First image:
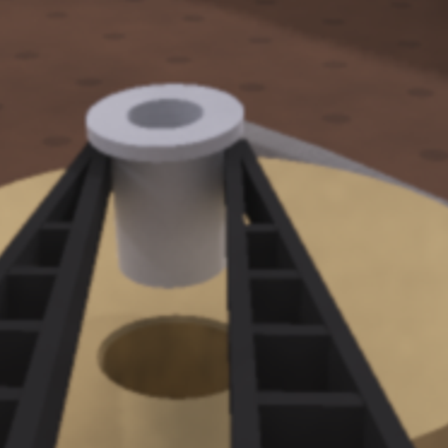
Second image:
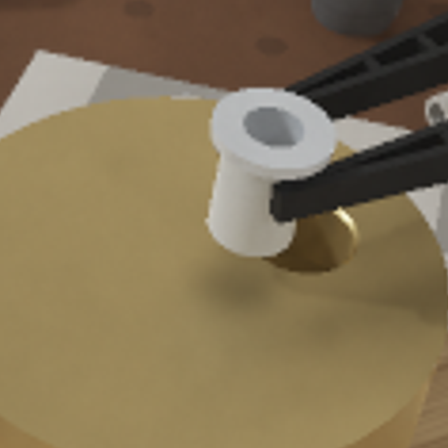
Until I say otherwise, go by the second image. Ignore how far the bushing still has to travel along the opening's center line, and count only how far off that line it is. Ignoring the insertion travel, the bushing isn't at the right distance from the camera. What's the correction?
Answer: Move it farther from the camera.
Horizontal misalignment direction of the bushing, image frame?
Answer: left
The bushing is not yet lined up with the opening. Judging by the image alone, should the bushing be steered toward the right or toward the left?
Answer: Toward the right
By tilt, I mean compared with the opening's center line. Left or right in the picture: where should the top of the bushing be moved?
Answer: Left
